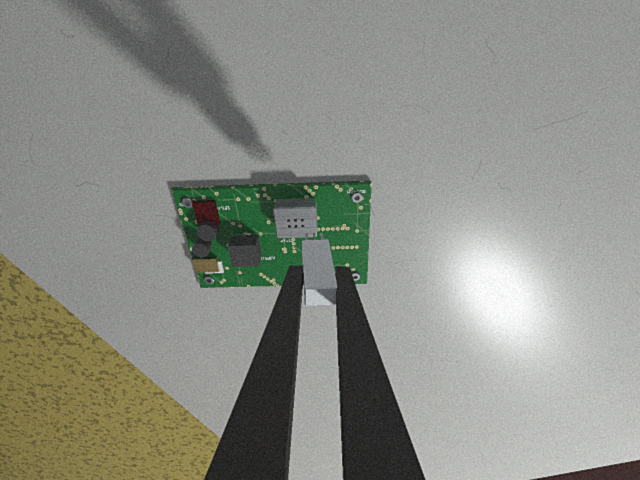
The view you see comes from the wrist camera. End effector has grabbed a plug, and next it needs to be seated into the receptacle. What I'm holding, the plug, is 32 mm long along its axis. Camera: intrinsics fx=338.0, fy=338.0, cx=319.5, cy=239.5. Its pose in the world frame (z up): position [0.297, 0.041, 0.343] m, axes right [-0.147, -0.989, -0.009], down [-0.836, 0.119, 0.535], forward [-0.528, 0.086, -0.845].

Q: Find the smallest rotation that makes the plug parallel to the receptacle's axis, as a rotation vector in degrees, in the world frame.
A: [-5, -1, 0]
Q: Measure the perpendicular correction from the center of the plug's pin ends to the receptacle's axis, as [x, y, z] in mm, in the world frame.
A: [0.4, 7.1, 0.0]
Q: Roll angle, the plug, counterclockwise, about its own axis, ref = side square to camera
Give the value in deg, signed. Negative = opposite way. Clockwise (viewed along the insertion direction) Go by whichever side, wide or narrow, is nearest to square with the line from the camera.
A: -6
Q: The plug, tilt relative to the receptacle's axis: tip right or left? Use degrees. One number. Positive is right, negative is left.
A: -5
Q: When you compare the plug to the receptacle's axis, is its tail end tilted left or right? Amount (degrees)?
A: right, 5°
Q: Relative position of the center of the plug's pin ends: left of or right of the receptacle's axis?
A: right
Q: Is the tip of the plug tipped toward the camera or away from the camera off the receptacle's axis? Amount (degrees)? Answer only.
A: away, 2°
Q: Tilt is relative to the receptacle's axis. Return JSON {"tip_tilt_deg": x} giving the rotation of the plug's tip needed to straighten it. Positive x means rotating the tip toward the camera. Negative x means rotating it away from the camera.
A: {"tip_tilt_deg": 2}
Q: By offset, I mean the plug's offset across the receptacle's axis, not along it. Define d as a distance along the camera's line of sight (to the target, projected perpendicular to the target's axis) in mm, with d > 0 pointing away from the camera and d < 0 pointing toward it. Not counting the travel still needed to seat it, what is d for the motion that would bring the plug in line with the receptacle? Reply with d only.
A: 1
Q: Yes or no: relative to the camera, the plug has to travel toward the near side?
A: No
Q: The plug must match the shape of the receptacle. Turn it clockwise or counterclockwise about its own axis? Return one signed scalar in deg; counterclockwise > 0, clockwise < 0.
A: 3
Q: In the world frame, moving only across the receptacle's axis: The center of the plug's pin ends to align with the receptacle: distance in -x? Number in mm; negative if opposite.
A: 0
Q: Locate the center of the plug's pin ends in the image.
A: (313, 237)
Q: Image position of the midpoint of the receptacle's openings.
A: (295, 223)
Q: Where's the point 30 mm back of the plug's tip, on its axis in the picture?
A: (320, 293)
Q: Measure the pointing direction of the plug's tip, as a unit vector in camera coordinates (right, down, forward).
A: [-0.08, -0.51, 0.85]
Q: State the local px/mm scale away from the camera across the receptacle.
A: 2.3
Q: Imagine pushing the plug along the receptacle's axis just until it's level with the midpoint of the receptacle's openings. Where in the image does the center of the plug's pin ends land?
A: (314, 222)
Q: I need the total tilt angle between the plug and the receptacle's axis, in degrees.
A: 5°
